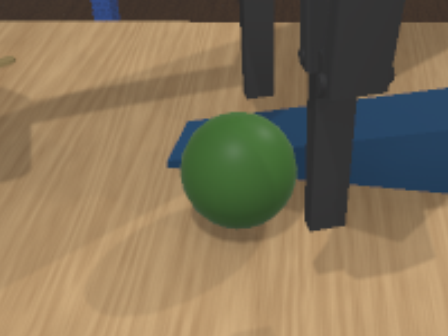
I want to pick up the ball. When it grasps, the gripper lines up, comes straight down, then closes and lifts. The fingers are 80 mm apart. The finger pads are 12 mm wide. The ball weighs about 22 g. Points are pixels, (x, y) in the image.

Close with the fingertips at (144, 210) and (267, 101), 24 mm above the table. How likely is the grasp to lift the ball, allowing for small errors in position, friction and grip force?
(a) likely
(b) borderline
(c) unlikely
b
